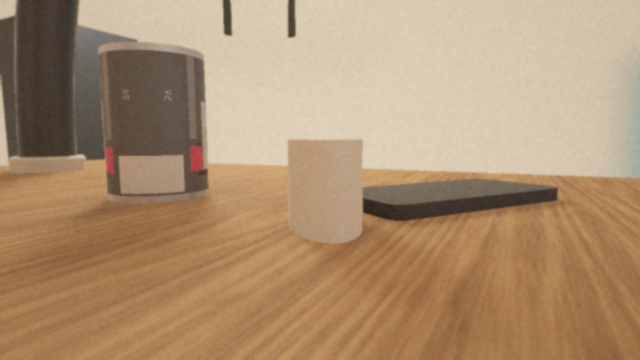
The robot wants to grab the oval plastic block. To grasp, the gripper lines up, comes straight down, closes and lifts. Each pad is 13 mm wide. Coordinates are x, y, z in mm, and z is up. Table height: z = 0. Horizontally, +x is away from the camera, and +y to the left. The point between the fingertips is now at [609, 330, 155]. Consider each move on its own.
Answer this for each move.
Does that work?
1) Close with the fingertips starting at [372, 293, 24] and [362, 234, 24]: Yes.
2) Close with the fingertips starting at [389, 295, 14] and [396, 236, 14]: Yes.
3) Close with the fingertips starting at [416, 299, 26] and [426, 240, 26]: No.
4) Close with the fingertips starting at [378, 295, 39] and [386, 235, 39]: Yes.
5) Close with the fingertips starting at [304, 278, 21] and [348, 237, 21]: No.
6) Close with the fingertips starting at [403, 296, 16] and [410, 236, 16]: Yes.
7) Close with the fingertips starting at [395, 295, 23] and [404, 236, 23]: Yes.
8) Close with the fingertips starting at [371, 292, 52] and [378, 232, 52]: No.
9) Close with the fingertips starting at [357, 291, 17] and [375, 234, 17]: Yes.
